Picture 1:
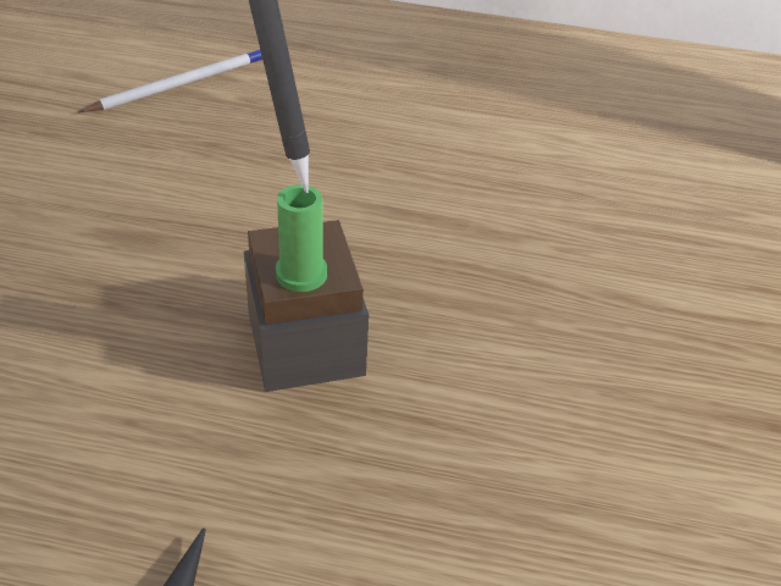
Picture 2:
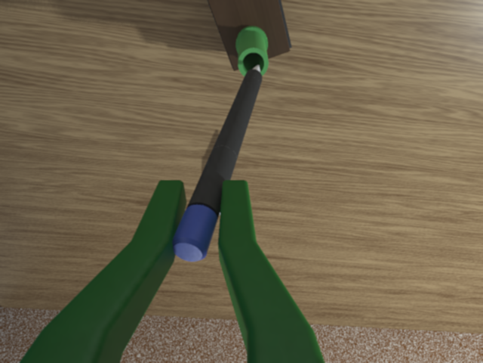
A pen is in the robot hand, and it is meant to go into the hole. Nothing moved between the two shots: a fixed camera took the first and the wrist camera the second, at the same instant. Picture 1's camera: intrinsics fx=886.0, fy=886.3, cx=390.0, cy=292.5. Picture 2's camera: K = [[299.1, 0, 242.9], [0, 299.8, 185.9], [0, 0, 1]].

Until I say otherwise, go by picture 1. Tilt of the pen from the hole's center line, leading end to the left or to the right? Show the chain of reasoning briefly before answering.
Leading end at (306, 192)
50 mm back along its center line: (281, 83)
If it were straight, that would be at (304, 82)
The difference has a component of 23.1 px to the left
At about 2.73 px/mm, that's 23.1 / 2.73 = 8.5 mm
Its rear end leans asin(8.5 / 50) = 10° that way, so its leading end points to the right
Final answer: Right

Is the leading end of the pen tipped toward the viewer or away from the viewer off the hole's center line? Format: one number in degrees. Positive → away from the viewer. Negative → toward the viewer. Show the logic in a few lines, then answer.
If it were straight, the pen would be seen about 53° from end-on
It's seen about 55° from end-on
Its rear end leans 55 - 53 = 2° away from the viewer, so its leading end points toward the viewer
Final answer: -2
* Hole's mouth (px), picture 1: (299, 197)
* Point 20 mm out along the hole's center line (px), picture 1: (298, 157)
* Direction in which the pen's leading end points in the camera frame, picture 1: [0.12, 0.73, 0.67]
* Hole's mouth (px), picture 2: (253, 64)
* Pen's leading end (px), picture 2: (258, 65)
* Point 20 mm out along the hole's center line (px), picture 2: (254, 76)
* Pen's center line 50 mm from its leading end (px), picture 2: (244, 102)
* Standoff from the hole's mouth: 3.1 mm
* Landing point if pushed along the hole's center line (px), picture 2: (258, 63)
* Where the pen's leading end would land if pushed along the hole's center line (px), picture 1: (306, 198)
